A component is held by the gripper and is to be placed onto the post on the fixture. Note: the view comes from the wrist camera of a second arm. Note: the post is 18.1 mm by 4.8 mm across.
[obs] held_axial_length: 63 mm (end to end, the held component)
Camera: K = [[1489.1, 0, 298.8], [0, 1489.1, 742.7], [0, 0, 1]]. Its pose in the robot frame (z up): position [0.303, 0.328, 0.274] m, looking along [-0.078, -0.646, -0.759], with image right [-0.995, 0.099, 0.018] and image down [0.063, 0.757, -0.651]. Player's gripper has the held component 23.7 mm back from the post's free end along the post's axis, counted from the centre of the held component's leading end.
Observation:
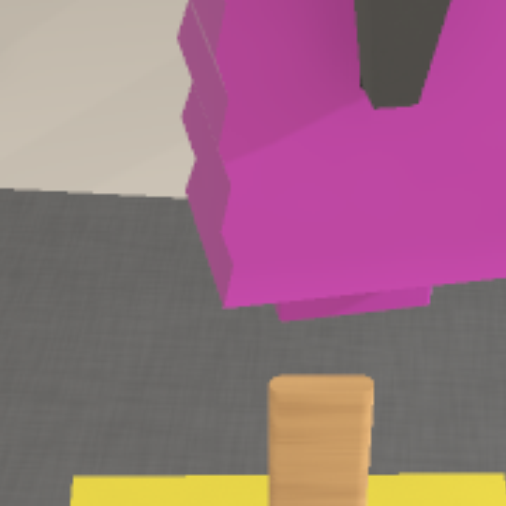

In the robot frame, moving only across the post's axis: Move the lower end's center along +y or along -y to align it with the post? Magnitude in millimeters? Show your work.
Move right ≈ -3.7 mm, along [-0.99, 0.14, 0.00]
Move farther from the camera ≈ 10.2 mm, along [-0.14, -0.99, 0.00]
y: -3.7 × 0.14 + 10.2 × -0.99 = -10.6 mm
Answer: -y, 10.6 mm
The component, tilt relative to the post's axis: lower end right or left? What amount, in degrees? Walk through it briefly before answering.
Lower end at (348, 296)
30 mm back along its center line: (354, 104)
If it were straight, that would be at (357, 107)
The difference has a component of 2.8 px left
At about 7.18 px/mm, that's 2.8 / 7.18 = 0.4 mm
Its tail end leans asin(0.4 / 30) = 1° that way, so its lower end points right
Answer: Right, 1°
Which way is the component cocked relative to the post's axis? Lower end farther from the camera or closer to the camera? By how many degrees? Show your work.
Lower end at (348, 296)
30 mm back along its center line: (354, 104)
If it were straight, that would be at (357, 107)
The difference has a component of 2.7 px farther from the camera
At about 3.45 px/mm, that's 2.7 / 3.45 = 0.8 mm
Its tail end leans asin(0.8 / 30) = 2° that way, so its lower end points closer to the camera
Answer: Closer, 2°
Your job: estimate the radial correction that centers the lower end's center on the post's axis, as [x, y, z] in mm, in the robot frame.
[2.2, -10.6, 0.0]
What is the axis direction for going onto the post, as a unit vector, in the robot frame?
[0.00, 0.00, -1.00]
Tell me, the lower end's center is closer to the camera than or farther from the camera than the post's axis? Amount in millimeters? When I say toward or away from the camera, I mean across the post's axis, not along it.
Closer, 10.2 mm
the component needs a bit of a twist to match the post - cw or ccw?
cw
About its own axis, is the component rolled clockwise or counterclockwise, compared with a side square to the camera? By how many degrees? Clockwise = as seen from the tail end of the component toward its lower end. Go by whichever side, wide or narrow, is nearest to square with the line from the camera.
Counterclockwise, 14°
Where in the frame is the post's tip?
(321, 383)
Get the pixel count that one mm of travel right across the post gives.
5.9
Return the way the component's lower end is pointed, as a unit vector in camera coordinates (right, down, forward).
[-0.01, 0.67, 0.74]
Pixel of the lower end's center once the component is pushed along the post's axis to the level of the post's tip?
(342, 421)
